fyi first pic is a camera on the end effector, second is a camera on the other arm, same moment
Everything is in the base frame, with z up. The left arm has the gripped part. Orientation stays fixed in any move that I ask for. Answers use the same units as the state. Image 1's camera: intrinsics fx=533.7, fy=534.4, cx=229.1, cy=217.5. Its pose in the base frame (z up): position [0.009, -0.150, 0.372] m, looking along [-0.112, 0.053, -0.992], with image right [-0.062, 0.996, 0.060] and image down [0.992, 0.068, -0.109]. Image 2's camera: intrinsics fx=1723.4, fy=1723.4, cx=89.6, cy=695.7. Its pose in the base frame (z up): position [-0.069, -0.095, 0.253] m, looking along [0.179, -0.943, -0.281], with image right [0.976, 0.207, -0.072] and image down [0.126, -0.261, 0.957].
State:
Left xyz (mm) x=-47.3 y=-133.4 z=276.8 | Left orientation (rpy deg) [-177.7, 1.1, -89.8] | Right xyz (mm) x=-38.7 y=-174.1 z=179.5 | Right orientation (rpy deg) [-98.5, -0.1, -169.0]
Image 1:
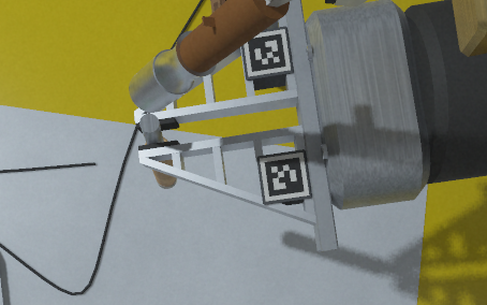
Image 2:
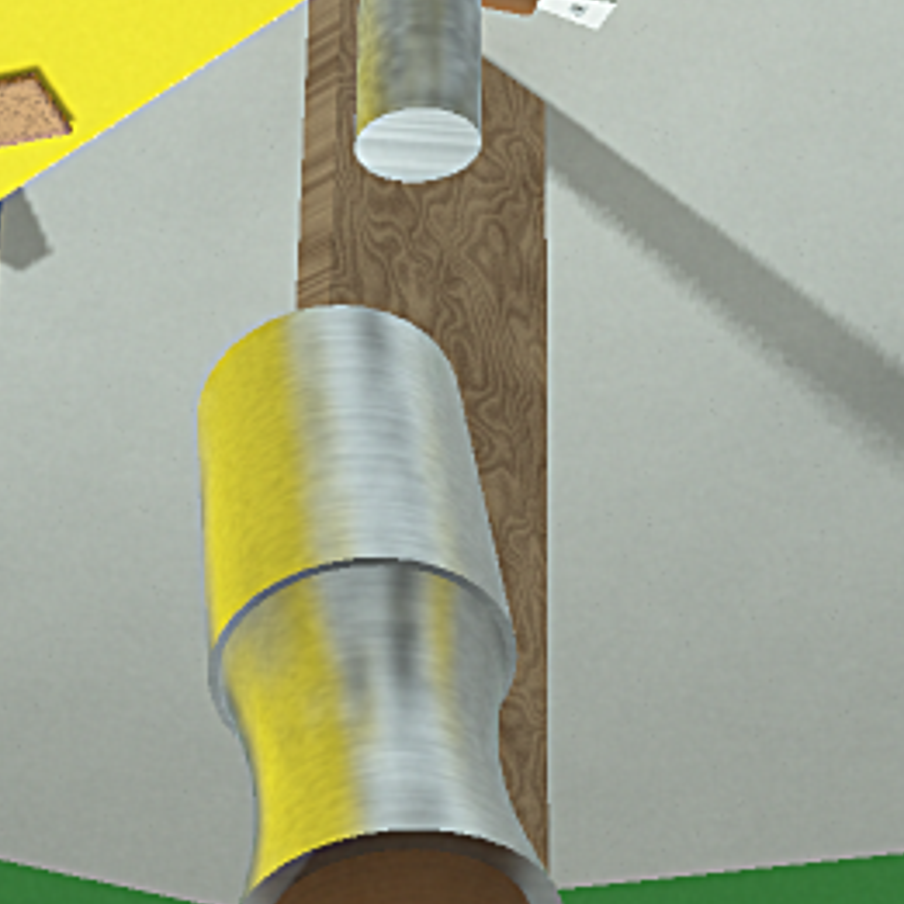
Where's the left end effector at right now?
x=-47.3 y=-133.4 z=276.8
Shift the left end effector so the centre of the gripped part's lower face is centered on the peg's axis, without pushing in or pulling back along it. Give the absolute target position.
x=-42.6 y=-134.2 z=276.8
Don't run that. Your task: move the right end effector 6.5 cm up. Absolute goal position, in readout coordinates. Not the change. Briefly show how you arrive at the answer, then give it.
Now at x=-38.7 y=-174.1 z=179.5
Move by x=0.0 y=0.0 z=65.0
x: -38.7 + 0.0 = -38.7
y: -174.1 + 0.0 = -174.1
z: 179.5 + 65.0 = 244.5
Answer: x=-38.7 y=-174.1 z=244.5
